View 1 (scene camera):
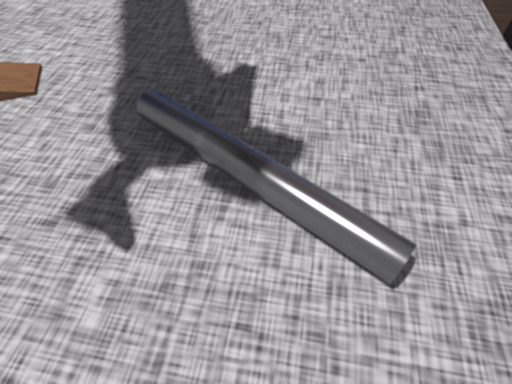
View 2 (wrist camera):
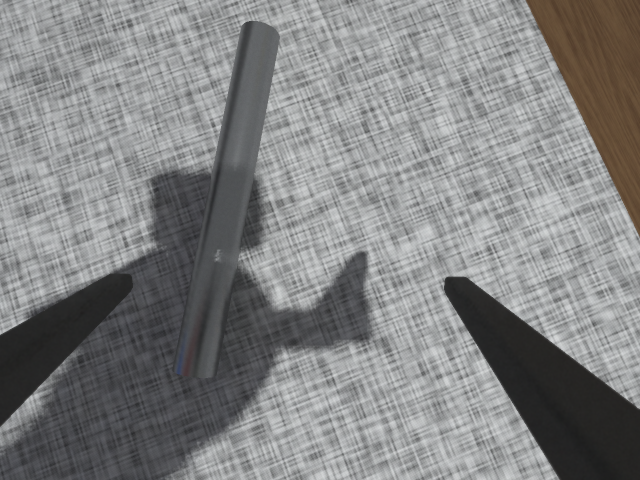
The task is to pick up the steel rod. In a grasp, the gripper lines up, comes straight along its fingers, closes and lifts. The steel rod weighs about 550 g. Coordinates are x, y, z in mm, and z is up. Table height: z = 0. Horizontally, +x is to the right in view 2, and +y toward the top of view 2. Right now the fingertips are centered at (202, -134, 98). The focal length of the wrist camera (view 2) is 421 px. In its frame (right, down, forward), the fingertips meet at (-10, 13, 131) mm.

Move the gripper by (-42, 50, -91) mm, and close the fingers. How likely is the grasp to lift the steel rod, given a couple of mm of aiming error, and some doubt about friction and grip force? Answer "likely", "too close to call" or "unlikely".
likely

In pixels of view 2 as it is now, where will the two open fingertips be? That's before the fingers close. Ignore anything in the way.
(135, 194) and (314, 196)

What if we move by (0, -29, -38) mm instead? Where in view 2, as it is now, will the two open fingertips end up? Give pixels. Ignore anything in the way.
(170, 359) and (419, 362)

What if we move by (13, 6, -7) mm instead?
(183, 262) and (477, 265)

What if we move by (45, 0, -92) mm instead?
(294, 286) and (477, 288)

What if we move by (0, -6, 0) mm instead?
(131, 299) and (445, 302)

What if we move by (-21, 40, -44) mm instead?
(134, 189) and (361, 191)

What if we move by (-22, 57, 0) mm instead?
(74, 108) and (369, 110)

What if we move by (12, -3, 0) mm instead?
(170, 290) and (483, 293)

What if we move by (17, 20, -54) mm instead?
(226, 239) and (444, 240)
